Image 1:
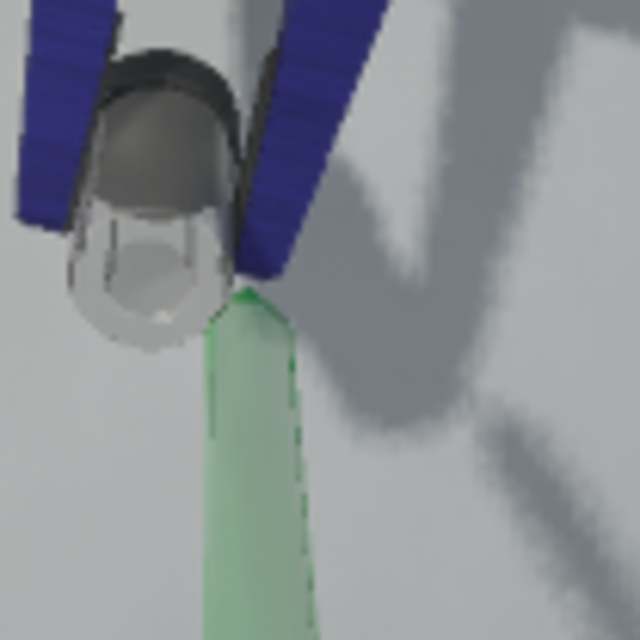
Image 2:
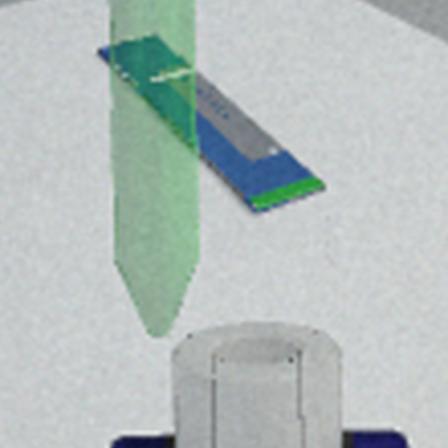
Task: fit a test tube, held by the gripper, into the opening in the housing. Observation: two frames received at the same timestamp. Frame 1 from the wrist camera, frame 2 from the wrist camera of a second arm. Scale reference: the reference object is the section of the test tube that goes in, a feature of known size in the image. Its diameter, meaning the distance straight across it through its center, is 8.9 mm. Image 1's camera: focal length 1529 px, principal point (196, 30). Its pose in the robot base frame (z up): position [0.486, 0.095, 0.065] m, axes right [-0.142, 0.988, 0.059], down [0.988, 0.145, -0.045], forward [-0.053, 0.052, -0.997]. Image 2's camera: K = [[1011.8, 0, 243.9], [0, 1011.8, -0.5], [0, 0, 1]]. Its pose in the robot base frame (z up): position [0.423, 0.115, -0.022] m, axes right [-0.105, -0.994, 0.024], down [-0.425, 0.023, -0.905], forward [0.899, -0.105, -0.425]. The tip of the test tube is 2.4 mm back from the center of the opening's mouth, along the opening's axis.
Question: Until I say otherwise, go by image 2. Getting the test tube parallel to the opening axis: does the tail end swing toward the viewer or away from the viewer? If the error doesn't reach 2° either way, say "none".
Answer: none
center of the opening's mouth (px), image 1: (149, 281)
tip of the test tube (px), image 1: (246, 295)
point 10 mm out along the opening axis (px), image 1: (146, 333)
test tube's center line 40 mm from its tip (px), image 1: (258, 555)
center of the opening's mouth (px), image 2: (256, 347)
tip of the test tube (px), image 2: (158, 334)
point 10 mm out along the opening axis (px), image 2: (254, 254)
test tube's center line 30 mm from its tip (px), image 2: (152, 48)
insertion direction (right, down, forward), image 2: [0.02, 1.00, 0.00]
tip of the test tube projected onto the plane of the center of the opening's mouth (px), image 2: (159, 357)
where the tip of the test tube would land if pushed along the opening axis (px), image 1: (246, 283)
